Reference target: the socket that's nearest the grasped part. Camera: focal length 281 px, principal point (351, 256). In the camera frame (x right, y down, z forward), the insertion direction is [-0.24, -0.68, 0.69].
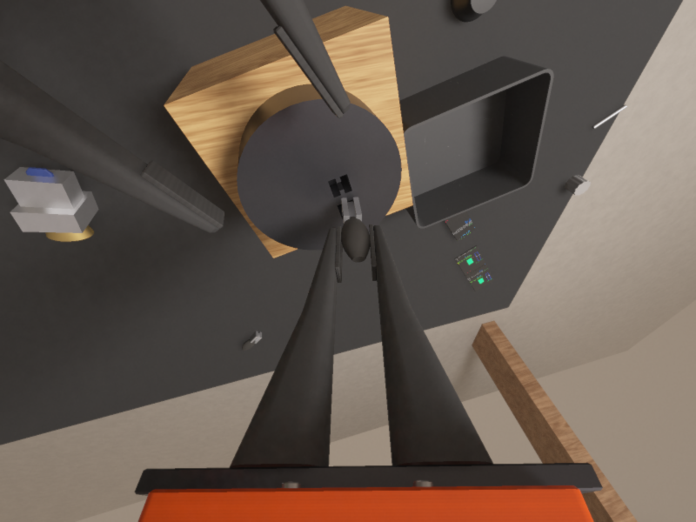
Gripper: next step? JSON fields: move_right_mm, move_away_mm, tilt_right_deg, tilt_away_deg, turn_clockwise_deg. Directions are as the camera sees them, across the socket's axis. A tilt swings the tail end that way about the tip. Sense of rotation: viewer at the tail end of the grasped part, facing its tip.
{"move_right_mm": -2.3, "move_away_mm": 4.2, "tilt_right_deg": 9, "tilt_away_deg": 1, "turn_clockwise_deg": -14}
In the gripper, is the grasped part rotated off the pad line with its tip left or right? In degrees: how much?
left, 6°
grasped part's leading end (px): (350, 204)
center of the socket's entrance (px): (348, 209)
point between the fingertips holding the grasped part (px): (355, 232)
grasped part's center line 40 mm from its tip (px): (356, 247)
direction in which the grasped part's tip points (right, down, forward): [-0.10, -0.72, 0.68]
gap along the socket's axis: 1.1 mm
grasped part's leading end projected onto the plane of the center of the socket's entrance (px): (349, 203)
